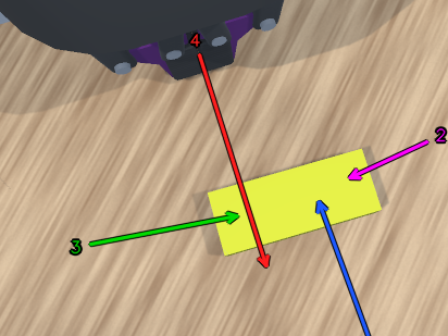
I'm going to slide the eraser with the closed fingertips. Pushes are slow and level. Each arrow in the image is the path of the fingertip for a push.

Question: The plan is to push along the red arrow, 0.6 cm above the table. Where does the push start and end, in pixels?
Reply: From [199, 55] to [266, 265]

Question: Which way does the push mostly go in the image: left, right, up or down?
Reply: down

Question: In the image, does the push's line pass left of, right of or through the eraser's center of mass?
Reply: Left of it

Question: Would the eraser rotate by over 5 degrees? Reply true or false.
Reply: true
